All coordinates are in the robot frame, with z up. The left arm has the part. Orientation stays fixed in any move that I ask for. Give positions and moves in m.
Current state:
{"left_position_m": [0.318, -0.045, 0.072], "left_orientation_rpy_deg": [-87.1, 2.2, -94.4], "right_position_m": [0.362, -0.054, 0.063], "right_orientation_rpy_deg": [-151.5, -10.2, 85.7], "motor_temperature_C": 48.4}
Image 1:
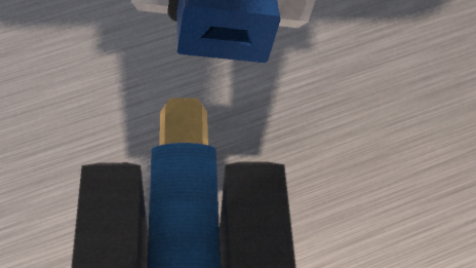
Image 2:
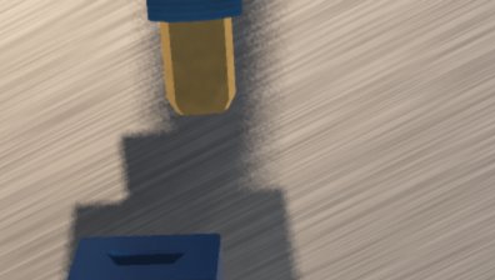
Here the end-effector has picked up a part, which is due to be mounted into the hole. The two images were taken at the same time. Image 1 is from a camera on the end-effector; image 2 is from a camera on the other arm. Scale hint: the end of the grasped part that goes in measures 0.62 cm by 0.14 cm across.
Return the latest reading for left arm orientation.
[-87.1, 2.2, -94.4]
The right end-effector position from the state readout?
[0.362, -0.054, 0.063]
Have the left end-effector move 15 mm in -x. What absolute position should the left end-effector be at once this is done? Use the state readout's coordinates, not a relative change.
[0.303, -0.045, 0.072]
